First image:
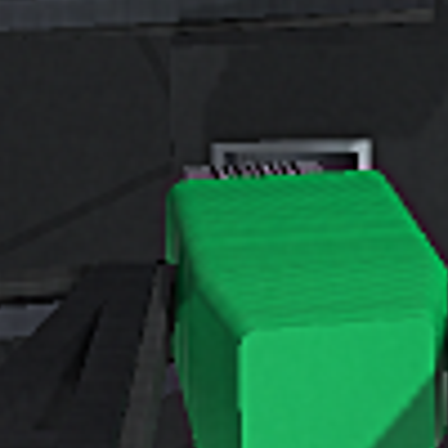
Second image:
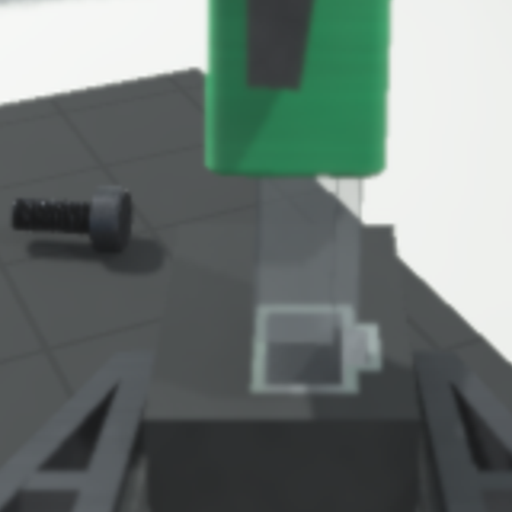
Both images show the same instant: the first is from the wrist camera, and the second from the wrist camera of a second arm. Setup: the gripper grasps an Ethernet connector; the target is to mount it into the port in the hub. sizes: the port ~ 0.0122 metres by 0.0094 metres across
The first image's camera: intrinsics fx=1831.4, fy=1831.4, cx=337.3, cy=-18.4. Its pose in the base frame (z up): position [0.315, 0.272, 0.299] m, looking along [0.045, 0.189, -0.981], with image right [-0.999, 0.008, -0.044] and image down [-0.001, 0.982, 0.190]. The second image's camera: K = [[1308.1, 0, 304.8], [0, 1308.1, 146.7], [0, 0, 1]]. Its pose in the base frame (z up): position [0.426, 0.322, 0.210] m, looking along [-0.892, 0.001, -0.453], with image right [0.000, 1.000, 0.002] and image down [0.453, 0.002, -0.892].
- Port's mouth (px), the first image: [292, 190]
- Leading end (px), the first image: [251, 199]
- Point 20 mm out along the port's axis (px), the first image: [286, 265]
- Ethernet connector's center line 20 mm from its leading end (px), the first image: [287, 280]
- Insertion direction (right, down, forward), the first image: [0.00, -0.19, 0.98]
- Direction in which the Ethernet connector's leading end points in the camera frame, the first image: [-0.18, -0.20, 0.96]
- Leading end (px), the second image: [294, 318]
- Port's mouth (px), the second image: [304, 347]
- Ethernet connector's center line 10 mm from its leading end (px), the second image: [296, 208]
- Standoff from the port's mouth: 5 mm
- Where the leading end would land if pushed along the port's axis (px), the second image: [294, 368]
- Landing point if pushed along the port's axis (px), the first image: [254, 181]

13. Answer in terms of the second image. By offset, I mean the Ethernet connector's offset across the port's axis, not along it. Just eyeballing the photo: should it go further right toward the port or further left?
It should go further right.

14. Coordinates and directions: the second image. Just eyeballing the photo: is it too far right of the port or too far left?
It's too far left.

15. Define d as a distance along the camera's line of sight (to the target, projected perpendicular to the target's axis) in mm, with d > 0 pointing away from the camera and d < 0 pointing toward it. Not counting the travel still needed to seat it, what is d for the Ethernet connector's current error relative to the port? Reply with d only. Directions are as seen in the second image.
-3

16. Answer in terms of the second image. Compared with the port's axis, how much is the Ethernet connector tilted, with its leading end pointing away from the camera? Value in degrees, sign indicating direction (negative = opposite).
-10

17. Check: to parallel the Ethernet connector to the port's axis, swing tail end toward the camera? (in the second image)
Yes

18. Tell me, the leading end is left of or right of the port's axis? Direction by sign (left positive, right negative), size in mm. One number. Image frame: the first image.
4

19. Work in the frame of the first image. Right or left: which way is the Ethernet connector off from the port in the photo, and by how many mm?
Left, 4 mm
